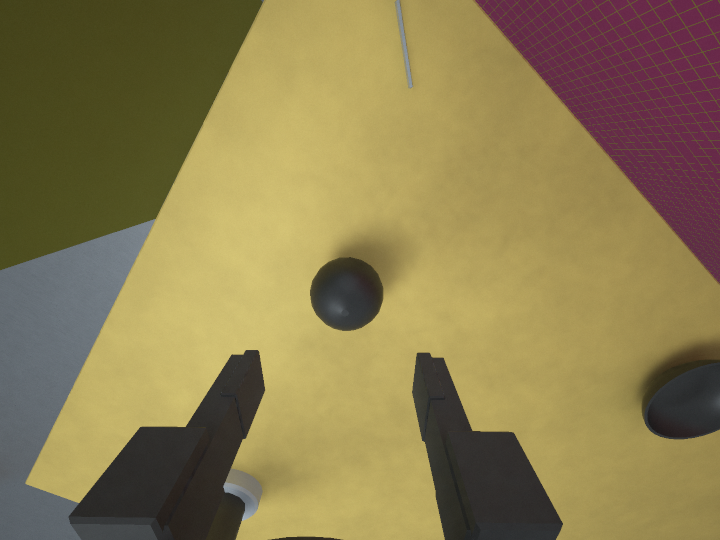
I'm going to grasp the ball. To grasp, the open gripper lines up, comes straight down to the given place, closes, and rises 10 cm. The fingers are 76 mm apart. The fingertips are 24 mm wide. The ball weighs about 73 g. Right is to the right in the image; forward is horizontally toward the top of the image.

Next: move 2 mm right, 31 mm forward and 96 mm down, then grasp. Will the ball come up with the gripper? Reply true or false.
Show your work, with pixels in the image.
Open fingertips: (300, 250) and (398, 251)
Their height above the table: 35 mm
Way in: clear.
The fingers overlap it by 7 mm from their tips.
They only catch its edge, so the first finger pushes it aside.
Answer: false

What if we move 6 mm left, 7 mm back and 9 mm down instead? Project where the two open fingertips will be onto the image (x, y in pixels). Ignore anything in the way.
(259, 369) and (399, 371)

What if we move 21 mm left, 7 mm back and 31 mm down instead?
(247, 343) and (371, 345)
